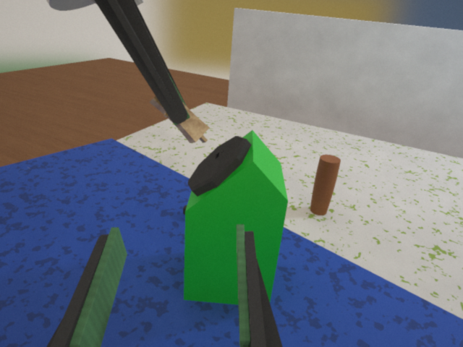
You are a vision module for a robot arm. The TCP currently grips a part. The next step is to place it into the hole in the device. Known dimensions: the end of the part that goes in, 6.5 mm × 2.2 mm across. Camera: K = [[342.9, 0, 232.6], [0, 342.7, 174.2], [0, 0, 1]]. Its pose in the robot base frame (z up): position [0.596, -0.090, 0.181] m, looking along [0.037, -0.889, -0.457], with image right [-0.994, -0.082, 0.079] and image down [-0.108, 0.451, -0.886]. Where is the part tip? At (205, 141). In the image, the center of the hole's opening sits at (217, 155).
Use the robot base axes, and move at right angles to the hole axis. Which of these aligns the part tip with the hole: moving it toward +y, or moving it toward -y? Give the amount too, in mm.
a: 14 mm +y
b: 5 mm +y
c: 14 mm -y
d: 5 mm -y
b
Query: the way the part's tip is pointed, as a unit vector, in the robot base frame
[-0.72, -0.02, -0.69]
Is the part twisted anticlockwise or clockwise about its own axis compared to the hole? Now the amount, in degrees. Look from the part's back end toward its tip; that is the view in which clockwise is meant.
Can't tell exactly from this view: somewhere between 7° anticlockwise and 52° anticlockwise. I'd look again from closer, or from another side.
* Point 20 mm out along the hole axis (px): (195, 131)
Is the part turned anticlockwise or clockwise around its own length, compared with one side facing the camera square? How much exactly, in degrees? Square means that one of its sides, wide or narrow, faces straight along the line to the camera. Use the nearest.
Hard to tell from this view: probably between 2° anticlockwise and 46° anticlockwise. I'd look again from closer, or from another side.
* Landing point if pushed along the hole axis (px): (216, 153)
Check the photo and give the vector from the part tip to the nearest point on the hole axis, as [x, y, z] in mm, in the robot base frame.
[-1.1, 5.0, 0.9]
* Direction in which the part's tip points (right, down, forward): [0.67, 0.68, 0.31]
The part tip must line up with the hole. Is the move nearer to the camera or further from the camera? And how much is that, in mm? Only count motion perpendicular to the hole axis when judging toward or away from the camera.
Hard to tell from this view: probably between 11 mm nearer and 0 mm. I'd look again from closer, or from another side.
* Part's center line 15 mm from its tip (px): (188, 123)
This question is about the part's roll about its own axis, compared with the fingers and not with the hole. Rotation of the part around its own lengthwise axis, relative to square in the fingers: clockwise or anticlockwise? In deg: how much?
Hard to tell from this view: probably between 12° anticlockwise and 56° anticlockwise. I'd look again from closer, or from another side.
